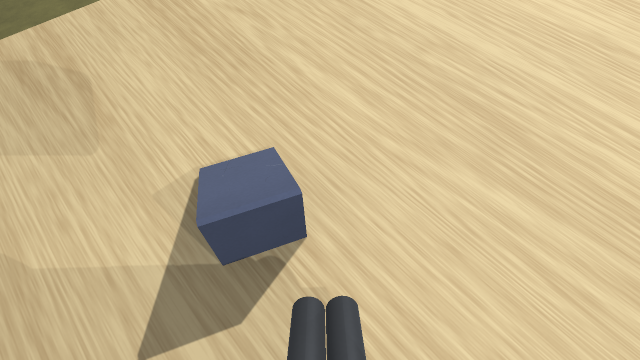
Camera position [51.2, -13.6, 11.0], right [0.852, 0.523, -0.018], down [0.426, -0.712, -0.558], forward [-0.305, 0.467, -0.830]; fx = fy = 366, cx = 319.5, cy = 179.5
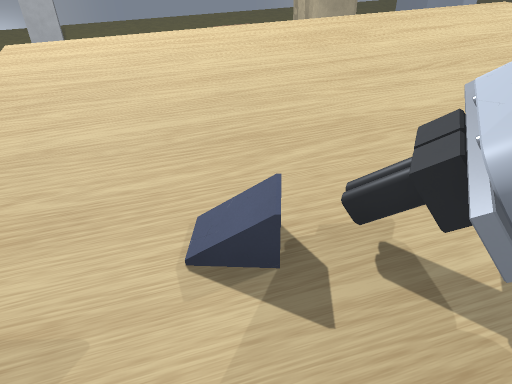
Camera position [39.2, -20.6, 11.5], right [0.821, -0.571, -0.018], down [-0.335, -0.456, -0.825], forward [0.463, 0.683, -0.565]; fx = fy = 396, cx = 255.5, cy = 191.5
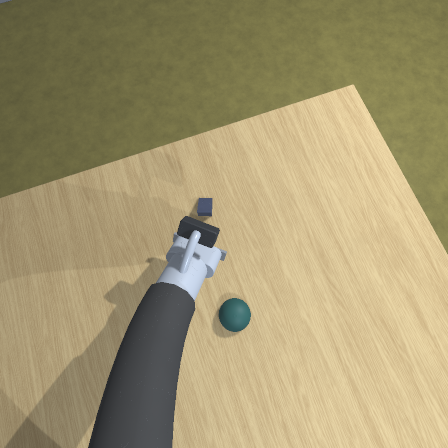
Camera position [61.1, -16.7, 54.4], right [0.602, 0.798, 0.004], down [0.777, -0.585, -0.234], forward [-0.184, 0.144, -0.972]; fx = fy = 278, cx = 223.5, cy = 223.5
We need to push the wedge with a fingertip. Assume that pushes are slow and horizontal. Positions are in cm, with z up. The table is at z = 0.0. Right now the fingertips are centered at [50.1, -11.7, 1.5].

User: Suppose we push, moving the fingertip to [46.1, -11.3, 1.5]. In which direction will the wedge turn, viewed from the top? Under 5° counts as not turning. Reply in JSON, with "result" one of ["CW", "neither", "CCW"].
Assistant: {"result": "CW"}
